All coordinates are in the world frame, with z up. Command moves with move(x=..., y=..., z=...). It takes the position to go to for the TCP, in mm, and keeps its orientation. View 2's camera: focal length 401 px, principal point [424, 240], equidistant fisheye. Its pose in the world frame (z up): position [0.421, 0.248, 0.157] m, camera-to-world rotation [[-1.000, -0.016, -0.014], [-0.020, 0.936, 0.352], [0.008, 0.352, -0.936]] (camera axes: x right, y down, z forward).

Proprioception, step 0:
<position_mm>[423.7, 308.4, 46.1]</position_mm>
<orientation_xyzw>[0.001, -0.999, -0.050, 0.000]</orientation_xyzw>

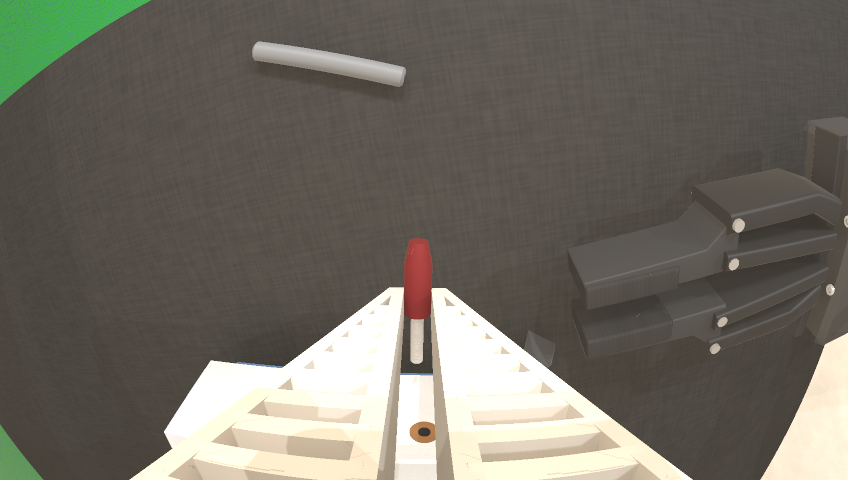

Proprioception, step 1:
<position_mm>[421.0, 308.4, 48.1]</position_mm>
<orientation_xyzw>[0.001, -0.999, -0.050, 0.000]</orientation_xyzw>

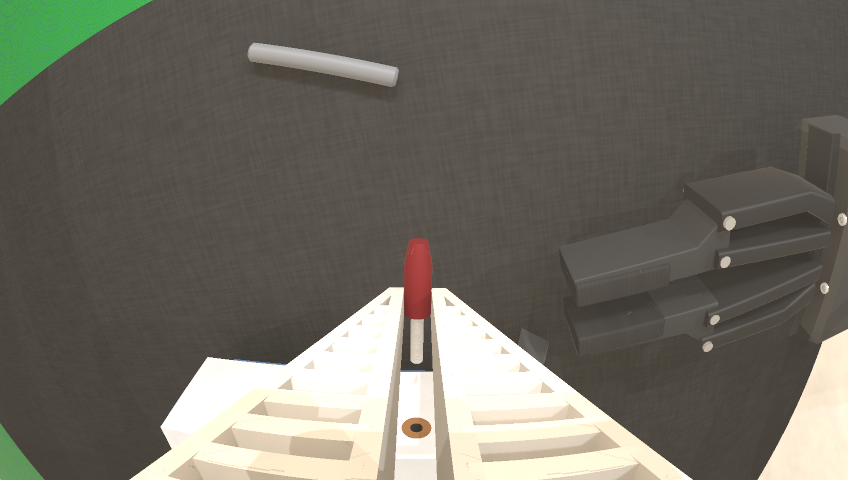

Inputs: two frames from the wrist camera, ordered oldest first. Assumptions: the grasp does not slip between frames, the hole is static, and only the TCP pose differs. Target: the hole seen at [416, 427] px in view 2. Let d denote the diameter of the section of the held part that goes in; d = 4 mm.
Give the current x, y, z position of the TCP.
[421.0, 308.4, 48.1]
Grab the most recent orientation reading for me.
[0.001, -0.999, -0.050, 0.000]
